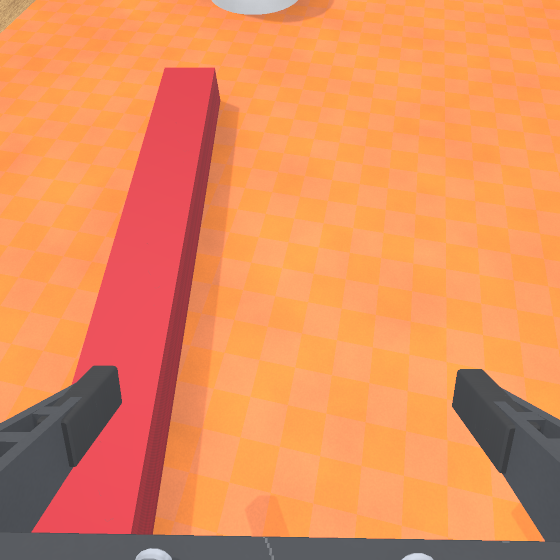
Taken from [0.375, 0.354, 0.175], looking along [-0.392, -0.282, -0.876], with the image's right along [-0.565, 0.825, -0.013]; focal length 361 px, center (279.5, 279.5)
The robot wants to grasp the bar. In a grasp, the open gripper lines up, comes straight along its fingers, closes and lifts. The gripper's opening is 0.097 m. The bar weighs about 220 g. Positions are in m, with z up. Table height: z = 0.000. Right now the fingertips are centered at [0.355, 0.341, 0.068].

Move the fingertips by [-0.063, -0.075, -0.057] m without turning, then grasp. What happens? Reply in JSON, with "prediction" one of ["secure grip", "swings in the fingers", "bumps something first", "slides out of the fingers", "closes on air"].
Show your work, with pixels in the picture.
Open fingertips: [150, 236] and [324, 237]
Their height above the table: 0.011 m
Way in: a finger hits the bar at [130, 256].
Answer: {"prediction": "bumps something first"}
